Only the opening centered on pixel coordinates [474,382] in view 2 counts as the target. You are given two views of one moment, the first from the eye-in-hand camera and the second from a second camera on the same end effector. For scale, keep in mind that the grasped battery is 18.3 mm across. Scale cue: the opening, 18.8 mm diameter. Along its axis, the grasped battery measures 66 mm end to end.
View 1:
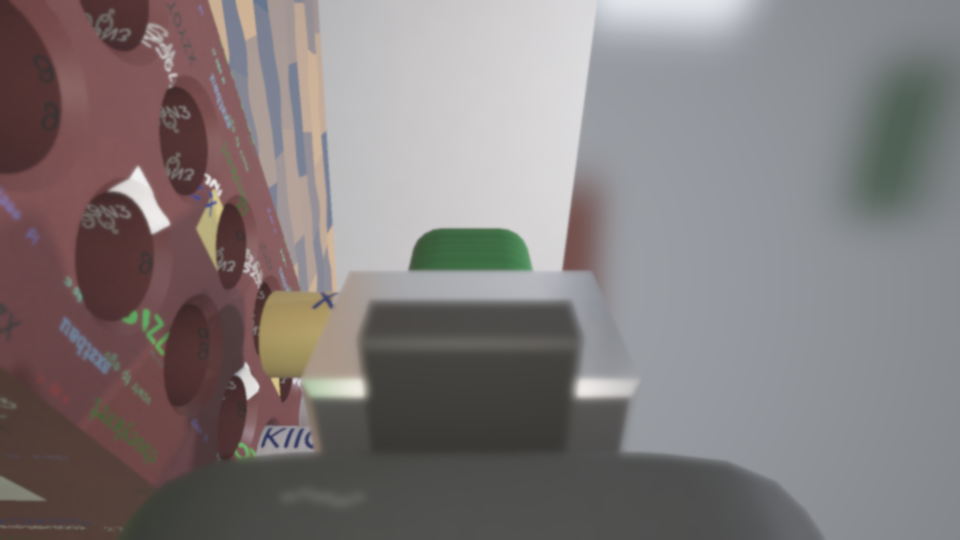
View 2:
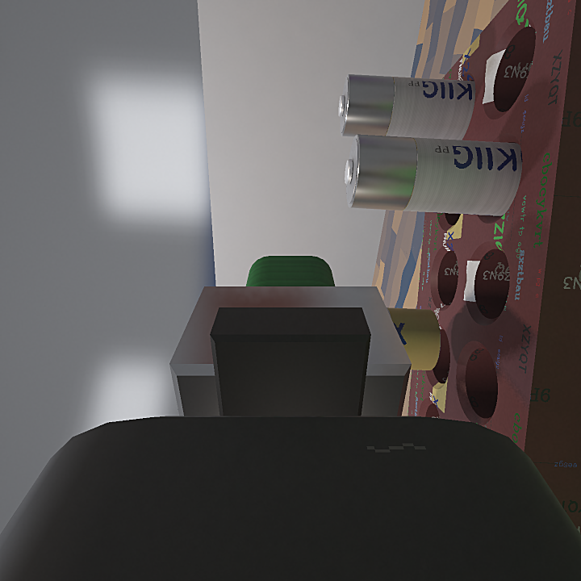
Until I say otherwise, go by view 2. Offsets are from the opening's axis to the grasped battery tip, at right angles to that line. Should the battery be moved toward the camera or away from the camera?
toward the camera
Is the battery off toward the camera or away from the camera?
away from the camera
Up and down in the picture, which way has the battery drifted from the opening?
Up
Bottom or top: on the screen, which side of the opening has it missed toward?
top
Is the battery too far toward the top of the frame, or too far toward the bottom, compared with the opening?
Too far toward the top
